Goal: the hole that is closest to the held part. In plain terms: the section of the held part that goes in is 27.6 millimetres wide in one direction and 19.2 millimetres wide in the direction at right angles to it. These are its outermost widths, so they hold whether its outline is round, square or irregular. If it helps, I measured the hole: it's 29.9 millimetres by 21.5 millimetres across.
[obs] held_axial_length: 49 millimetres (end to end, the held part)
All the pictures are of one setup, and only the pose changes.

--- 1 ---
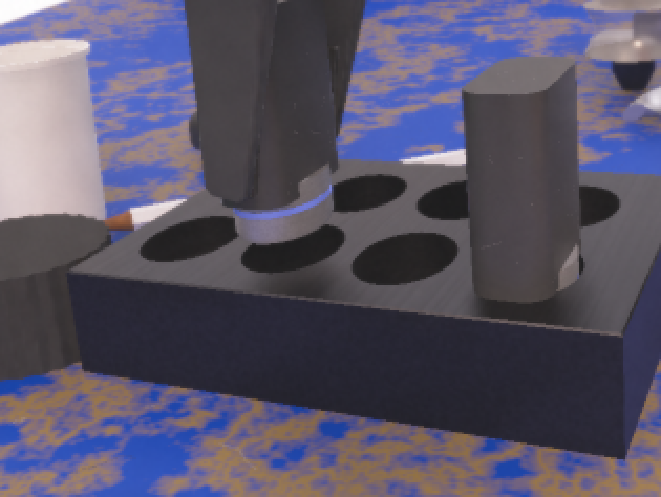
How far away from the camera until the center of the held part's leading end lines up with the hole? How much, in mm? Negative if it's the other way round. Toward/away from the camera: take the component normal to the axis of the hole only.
5.2
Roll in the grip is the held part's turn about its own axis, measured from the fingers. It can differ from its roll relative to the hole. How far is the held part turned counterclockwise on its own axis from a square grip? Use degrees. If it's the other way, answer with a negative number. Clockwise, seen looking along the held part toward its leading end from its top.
0
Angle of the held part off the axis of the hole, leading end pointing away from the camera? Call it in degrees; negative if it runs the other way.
0
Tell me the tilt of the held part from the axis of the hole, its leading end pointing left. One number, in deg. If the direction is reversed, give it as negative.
0
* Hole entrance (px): [293, 247]
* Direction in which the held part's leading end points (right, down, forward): [0.09, 0.96, 0.27]

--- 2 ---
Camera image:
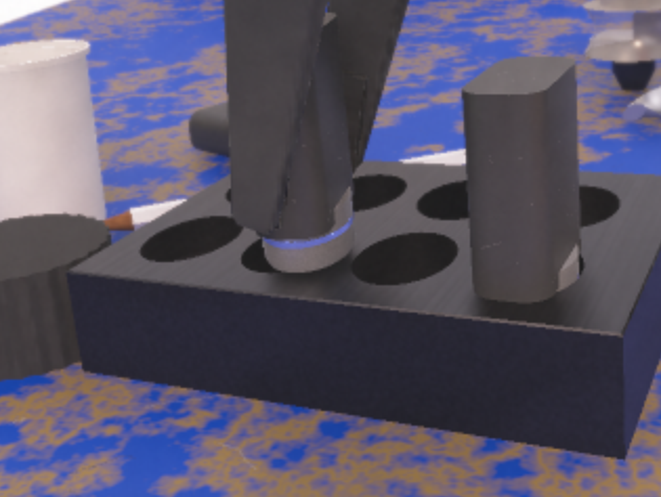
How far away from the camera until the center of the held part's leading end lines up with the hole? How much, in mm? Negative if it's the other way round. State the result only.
5.8
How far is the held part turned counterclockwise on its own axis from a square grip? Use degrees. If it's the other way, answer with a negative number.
12
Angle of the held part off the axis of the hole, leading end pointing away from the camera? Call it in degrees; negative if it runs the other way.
1
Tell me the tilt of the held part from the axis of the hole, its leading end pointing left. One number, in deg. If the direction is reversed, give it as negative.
-1
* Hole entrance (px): [293, 247]
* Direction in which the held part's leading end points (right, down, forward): [0.09, 0.96, 0.28]

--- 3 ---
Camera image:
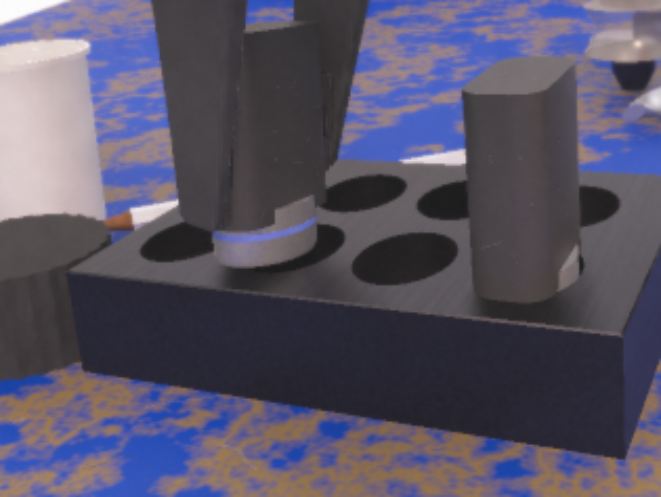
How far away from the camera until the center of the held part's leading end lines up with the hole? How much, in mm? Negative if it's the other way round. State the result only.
3.9
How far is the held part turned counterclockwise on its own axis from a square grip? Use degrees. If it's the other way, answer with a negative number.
0
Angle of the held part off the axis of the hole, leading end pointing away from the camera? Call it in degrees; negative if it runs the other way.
-5
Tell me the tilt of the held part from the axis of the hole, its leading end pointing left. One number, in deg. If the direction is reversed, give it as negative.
3
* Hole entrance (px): [293, 247]
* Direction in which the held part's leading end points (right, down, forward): [0.04, 0.98, 0.18]

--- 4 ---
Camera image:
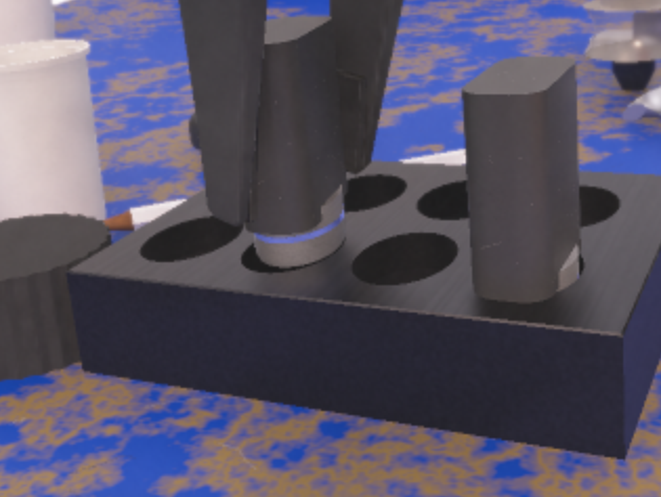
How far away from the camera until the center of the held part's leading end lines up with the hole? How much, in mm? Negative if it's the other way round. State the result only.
-0.8
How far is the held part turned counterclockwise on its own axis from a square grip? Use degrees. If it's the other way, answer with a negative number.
22
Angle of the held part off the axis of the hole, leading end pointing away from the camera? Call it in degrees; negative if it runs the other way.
0
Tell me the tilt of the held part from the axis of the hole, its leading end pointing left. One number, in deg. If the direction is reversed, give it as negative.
0
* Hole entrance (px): [293, 247]
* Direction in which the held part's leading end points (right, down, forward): [0.09, 0.96, 0.27]

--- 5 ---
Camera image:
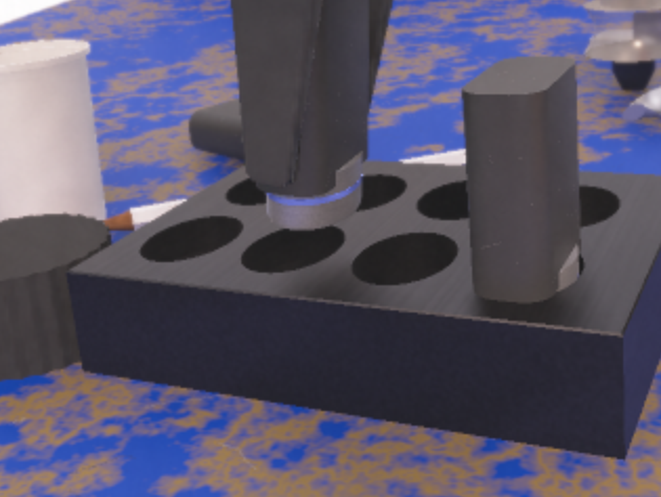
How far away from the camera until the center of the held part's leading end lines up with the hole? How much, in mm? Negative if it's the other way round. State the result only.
3.7
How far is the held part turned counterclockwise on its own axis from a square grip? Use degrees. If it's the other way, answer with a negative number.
0
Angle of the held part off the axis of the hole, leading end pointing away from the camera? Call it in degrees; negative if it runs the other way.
3
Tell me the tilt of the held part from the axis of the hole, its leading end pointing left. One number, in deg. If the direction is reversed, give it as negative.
5
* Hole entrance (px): [293, 247]
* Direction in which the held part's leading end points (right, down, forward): [0.00, 0.95, 0.31]
